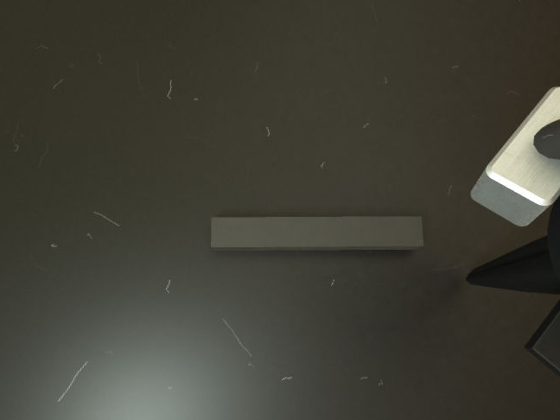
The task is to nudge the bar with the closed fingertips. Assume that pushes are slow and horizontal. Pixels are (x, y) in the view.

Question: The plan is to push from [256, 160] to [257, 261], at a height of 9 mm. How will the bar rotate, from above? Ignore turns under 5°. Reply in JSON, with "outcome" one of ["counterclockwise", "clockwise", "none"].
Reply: {"outcome": "counterclockwise"}
